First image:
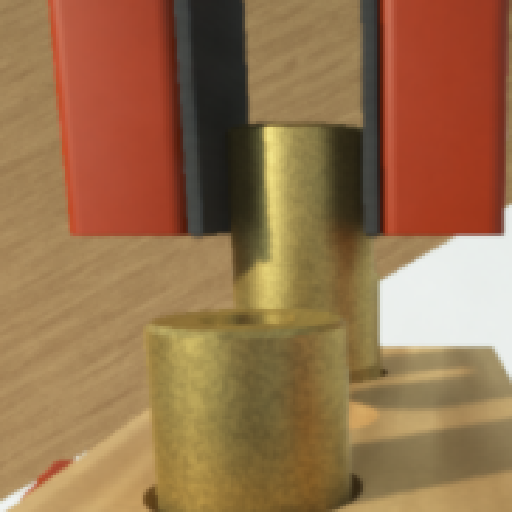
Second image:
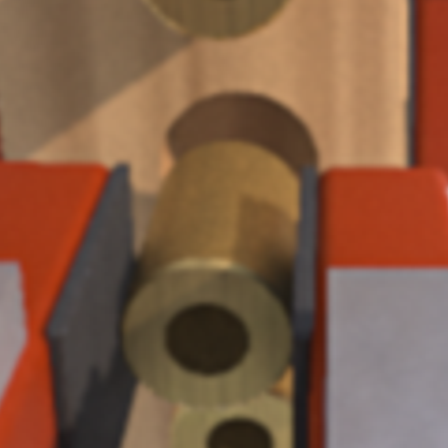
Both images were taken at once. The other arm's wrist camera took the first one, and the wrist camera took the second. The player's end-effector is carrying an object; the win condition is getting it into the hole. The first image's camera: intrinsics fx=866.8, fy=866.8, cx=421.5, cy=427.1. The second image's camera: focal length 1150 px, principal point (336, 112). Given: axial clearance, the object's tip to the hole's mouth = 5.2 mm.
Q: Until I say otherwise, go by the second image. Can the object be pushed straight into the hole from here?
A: Not yet. Move the object 2.3 mm towards the camera. Then slide it straight in.

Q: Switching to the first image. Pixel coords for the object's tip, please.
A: (307, 362)

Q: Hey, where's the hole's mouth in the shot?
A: (300, 415)

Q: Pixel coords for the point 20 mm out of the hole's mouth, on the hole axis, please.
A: (293, 215)

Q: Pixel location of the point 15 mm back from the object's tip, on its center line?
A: (302, 214)

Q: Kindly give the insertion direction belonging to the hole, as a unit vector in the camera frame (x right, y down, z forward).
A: [0.00, 0.97, 0.24]

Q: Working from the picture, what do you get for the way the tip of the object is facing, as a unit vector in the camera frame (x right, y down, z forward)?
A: [0.00, 0.97, 0.24]

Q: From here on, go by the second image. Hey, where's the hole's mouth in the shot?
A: (239, 165)

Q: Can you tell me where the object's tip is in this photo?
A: (230, 207)

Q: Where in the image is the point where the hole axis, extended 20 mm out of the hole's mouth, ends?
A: (222, 263)

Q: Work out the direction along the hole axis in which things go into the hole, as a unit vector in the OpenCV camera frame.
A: [0.00, -0.38, 0.93]

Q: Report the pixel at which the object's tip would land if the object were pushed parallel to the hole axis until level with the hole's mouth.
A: (234, 184)

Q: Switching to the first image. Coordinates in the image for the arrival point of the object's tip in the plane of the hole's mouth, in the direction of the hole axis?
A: (309, 410)
